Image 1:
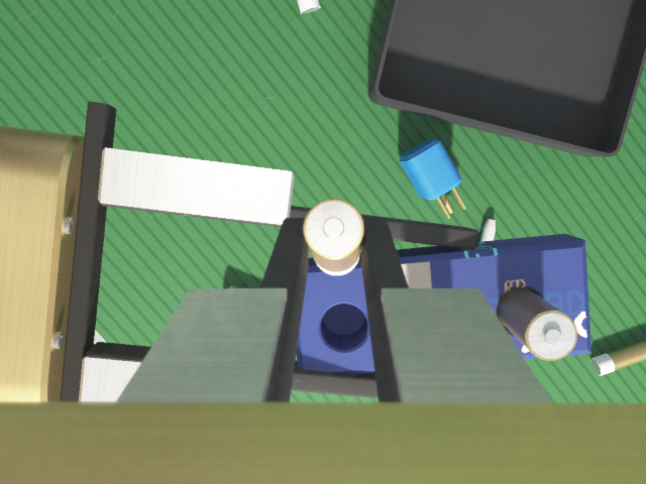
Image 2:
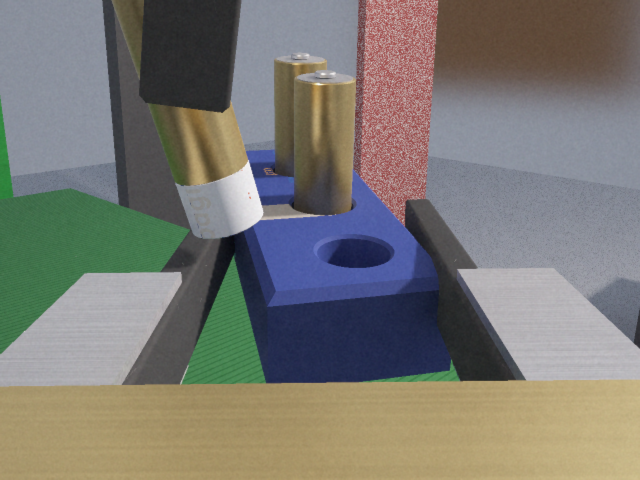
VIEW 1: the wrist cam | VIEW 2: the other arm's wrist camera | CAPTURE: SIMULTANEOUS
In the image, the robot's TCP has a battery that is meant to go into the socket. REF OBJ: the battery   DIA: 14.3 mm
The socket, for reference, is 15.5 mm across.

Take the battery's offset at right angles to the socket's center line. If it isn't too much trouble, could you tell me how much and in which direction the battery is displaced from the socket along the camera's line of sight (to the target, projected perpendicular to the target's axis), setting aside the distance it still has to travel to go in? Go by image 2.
5 mm toward the camera

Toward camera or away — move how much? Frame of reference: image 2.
5 mm away from the camera.

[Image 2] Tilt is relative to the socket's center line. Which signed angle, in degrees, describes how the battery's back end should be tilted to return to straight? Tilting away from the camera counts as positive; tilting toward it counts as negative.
+2°

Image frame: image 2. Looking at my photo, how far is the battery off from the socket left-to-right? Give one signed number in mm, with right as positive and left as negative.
-25 mm

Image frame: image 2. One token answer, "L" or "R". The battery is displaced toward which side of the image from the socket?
L

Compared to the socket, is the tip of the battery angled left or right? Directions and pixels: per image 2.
Right.

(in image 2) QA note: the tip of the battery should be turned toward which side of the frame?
Left
